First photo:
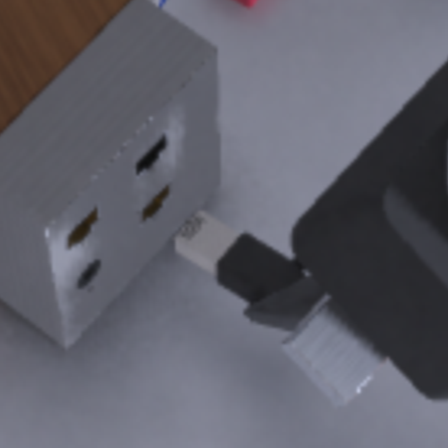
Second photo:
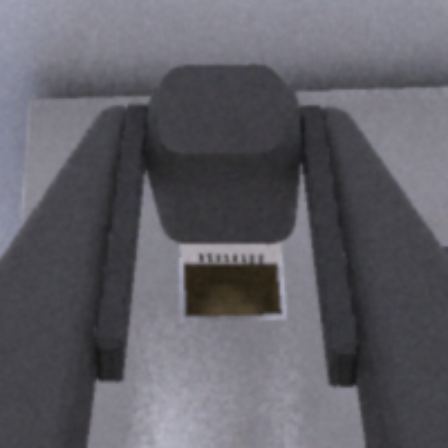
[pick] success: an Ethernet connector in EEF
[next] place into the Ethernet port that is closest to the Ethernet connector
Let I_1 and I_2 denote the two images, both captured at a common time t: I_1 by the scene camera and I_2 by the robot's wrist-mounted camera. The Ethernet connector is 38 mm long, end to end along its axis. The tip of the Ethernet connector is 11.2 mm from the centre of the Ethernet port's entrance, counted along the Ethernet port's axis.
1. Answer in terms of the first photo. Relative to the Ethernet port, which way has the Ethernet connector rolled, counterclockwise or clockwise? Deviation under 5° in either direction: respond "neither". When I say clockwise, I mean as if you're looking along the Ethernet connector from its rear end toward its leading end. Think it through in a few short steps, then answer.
Across its leading end, its midline runs from [174, 244] to [200, 215]
Matched to the Ethernet port, that would run from [174, 244] to [200, 214]
So it's rolled about 2° clockwise
=> neither
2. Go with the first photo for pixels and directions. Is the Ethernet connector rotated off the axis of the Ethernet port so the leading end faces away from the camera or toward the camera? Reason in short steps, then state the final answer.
If it were straight, the Ethernet connector would be seen about 72° from end-on
It's seen about 69° from end-on
Its rear end leans 72 - 69 = 3° toward the camera, so its leading end points away from the camera
=> away
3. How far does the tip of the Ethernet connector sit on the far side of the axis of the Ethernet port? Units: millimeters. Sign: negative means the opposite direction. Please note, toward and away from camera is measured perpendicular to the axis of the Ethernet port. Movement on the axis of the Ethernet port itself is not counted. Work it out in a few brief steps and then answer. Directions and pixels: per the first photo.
The first photo: leading end at [187, 229], Ethernet port at [155, 202]
The second photo: leading end at [231, 236], Ethernet port at [231, 287]
Let g be the gap along the axis, d the offset away from the first photo's camera, and s the offset downward in the first photo
s ≈ 0.8 mm
In the first photo it looks 11.3 mm out along the axis: 0.95 g + 0.33 d = 11.3
In the second photo it looks 6.1 mm out along the axis: 0.33 g + 0.85 d + 0.41 s = 6.1
Solving: g = 11.0 mm, d = 2.5 mm
=> 2.5
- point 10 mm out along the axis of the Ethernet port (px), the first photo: [183, 223]
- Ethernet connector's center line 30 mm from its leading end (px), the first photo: [274, 284]
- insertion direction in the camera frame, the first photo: [-0.77, -0.57, 0.27]
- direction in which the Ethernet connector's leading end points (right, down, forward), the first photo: [-0.80, -0.51, 0.33]
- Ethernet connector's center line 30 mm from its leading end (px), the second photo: [223, 141]
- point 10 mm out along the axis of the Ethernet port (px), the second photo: [233, 259]
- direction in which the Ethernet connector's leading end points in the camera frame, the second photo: [0.08, 0.48, 0.87]
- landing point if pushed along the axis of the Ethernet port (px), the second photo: [230, 269]
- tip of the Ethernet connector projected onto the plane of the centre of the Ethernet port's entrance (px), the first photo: [156, 206]
